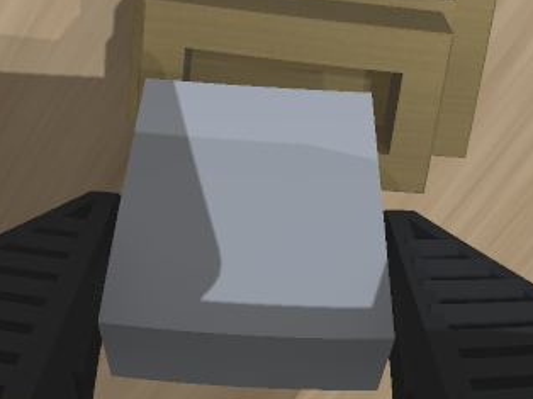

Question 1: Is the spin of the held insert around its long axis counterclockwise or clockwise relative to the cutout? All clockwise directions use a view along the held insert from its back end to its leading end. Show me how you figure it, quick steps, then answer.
Across its leading end, its midline runs from (147, 111) to (365, 125)
Matched to the cutout, that would run from (147, 108) to (365, 128)
So it's rolled about 2° counterclockwise
Answer: Counterclockwise
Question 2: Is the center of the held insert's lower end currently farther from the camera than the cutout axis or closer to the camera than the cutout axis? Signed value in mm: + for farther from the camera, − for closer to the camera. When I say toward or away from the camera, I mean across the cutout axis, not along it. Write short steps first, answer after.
Leading end at (256, 119), cutout at (289, 103)
Gap along the axis ≈ 2.9 mm
Pushed straight in, it lands at (257, 111)
Its miss has a component of 10.6 px farther from the camera
Scale that way ≈ 6.33 px/mm
Offset = 10.6 / 6.33 = 1.7 mm
Answer: 1.7
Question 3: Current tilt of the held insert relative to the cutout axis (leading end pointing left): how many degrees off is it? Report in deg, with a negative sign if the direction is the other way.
2
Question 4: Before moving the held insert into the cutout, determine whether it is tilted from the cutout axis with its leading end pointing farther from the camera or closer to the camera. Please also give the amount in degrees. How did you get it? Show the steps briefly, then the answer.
If it were straight, the held insert would be seen about 25° from end-on
It's seen about 46° from end-on
Its back end leans 46 - 25 = 21° farther from the camera, so its leading end points closer to the camera
Answer: 21° closer
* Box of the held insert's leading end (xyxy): [145, 78, 371, 155]
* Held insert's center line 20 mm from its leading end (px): (250, 234)
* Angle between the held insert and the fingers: 12°
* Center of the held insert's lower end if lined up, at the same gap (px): (288, 112)
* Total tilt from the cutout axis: 21°
